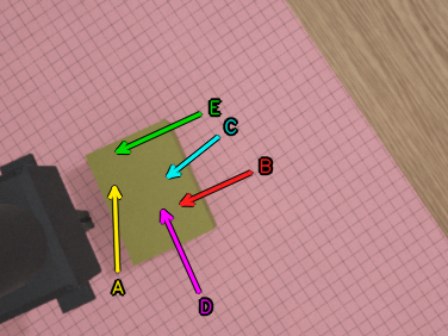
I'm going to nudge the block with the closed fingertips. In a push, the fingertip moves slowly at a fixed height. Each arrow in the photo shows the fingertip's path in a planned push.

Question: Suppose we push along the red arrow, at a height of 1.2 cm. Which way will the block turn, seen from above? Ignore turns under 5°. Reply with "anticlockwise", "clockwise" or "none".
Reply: clockwise
